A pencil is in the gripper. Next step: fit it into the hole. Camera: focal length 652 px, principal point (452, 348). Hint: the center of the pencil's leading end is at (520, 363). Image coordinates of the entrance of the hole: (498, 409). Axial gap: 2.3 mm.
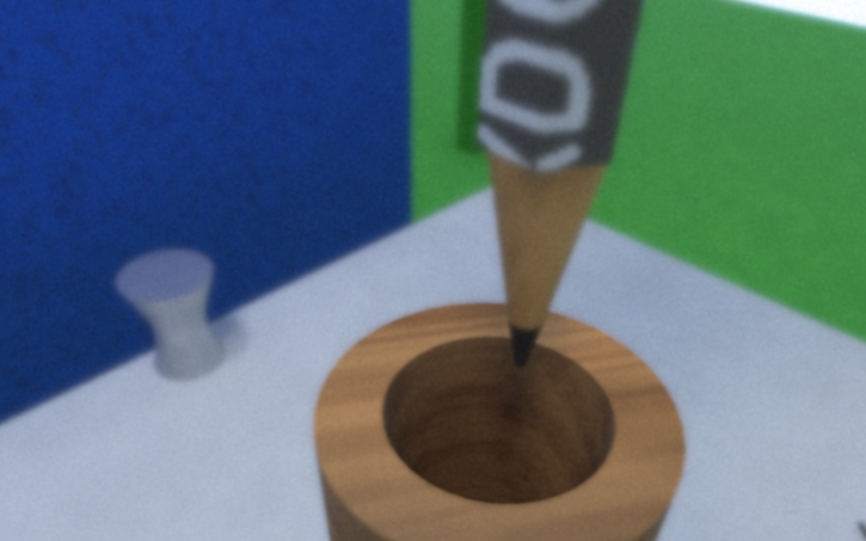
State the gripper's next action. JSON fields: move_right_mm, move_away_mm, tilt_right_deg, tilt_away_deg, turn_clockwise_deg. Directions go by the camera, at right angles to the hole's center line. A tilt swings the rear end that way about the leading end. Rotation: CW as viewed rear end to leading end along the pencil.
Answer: {"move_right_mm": -1.1, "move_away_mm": -2.0, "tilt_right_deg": 0, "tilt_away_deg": 0, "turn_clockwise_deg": 0}

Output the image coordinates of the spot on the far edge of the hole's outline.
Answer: (507, 337)

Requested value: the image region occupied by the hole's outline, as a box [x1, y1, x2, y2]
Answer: [382, 336, 615, 504]

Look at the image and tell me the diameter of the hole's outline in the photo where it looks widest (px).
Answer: 234

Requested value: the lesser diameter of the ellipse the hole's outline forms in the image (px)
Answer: 166

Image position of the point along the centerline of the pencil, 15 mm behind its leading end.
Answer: (550, 135)

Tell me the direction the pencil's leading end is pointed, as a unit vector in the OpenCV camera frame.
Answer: [-0.03, 0.77, 0.64]

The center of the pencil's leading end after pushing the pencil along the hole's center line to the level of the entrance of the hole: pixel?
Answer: (516, 389)

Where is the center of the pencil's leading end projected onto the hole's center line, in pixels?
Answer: (501, 382)

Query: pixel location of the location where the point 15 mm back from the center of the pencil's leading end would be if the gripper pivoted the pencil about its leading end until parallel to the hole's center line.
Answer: (550, 135)
